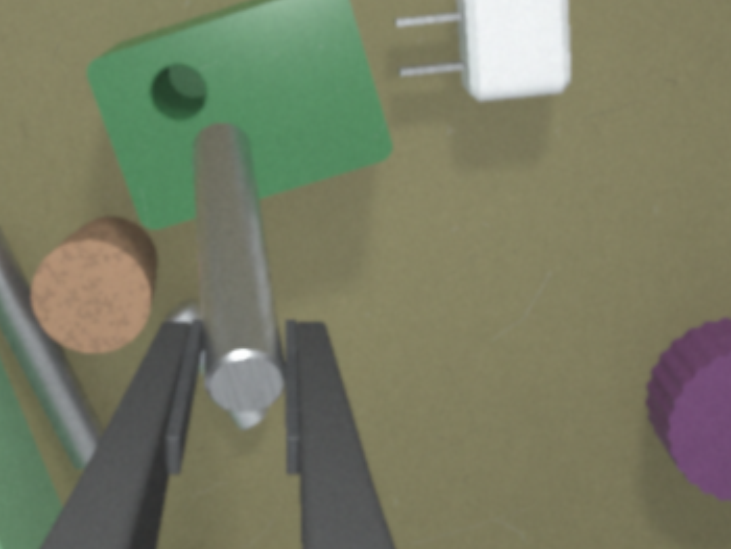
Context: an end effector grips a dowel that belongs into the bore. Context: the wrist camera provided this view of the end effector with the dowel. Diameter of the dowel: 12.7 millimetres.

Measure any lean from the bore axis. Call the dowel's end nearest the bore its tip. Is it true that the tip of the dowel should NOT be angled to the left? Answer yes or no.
yes
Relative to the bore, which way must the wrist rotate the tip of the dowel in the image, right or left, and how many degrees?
Right, 7 degrees
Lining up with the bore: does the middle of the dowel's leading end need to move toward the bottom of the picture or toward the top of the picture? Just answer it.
Up
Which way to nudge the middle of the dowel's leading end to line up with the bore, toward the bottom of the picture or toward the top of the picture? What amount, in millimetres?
Up, 6.6 mm
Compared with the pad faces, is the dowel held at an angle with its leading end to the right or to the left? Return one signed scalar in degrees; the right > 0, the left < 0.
-6
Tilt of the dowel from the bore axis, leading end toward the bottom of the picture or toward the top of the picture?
Up
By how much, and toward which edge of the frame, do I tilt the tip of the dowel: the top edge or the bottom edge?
17° toward the bottom edge
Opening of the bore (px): [178, 93]
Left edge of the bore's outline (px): [150, 93]
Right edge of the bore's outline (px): [206, 93]
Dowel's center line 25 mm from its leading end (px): [228, 210]
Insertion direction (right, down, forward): [0.03, -0.26, 0.97]
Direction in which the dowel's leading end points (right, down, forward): [-0.10, -0.53, 0.84]
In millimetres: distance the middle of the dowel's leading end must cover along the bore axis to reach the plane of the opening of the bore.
Unclear when looking along the axis: about 22 to 49 mm. A side view would settle it.
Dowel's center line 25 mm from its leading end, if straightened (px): [210, 175]
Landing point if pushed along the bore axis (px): [231, 120]
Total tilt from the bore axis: 19°
